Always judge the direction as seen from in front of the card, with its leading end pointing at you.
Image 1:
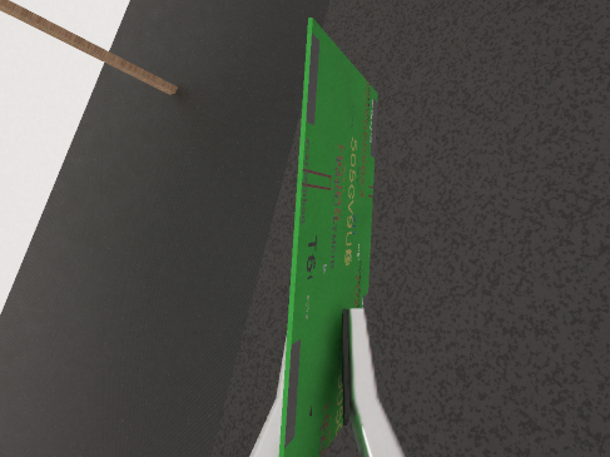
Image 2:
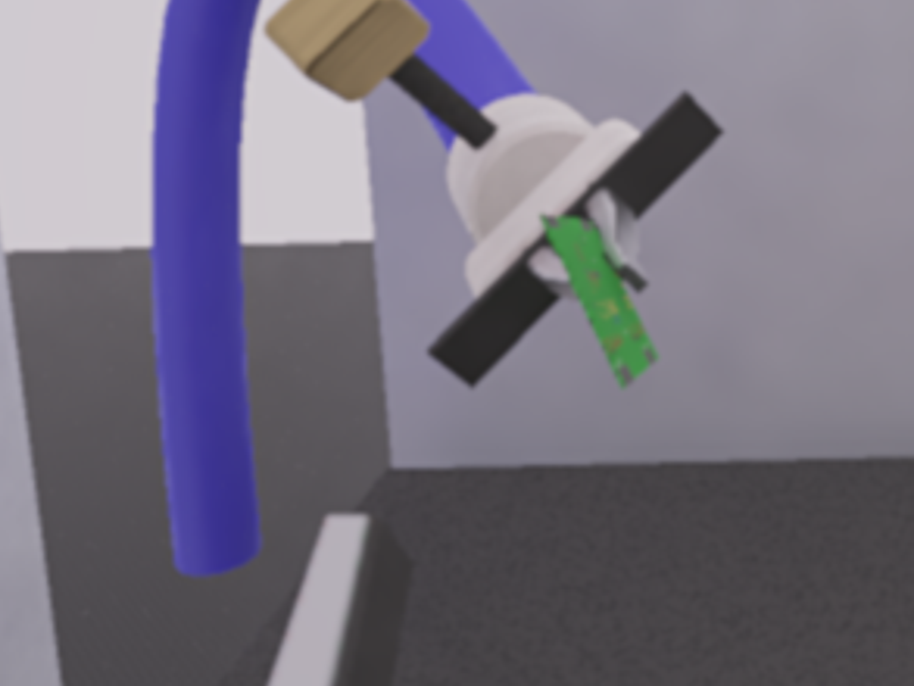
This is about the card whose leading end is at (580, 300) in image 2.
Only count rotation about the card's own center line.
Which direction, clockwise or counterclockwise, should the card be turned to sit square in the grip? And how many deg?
Counterclockwise, 19 degrees
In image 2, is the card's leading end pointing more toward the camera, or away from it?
Toward
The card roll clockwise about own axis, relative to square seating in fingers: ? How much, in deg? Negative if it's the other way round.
19
